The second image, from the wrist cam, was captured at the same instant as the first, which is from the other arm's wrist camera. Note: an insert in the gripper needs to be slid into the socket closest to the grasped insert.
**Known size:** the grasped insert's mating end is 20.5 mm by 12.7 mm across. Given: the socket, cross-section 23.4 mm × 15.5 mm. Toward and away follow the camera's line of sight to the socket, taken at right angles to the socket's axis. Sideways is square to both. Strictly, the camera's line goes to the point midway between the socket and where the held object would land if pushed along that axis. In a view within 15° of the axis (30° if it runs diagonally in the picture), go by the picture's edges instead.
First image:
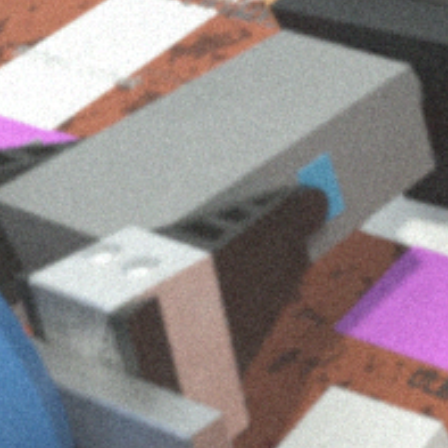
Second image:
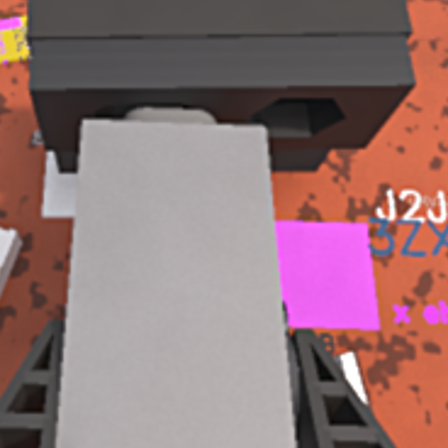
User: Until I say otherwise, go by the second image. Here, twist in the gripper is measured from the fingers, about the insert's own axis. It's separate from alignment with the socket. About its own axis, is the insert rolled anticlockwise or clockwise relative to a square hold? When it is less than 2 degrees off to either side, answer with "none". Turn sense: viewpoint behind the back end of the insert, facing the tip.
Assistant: none
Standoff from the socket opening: 1.2 mm
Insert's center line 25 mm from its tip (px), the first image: [302, 136]
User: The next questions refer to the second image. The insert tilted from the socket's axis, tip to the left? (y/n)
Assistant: No
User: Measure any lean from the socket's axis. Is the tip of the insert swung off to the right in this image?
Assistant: Yes.
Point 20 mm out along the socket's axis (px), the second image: [147, 206]
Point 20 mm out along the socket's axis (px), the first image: [314, 128]
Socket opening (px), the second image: [145, 120]
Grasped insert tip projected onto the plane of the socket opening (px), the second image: [168, 119]
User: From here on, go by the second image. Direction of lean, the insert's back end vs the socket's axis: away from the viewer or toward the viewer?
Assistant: Toward
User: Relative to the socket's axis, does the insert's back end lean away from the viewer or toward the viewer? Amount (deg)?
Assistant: 8 degrees toward
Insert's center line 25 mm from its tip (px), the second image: [168, 229]
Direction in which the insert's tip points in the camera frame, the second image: [0.05, -0.84, 0.54]
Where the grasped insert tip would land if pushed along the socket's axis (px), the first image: [391, 77]
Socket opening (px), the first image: [374, 73]
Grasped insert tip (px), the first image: [388, 80]
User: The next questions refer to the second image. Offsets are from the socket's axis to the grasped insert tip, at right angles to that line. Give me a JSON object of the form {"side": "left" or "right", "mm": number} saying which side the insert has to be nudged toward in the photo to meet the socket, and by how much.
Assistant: {"side": "left", "mm": 5.0}
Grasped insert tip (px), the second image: [168, 124]
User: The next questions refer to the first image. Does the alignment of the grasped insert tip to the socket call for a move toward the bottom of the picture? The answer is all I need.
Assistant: No
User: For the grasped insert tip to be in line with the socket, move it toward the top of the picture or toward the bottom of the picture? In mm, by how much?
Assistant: 3.2 mm up
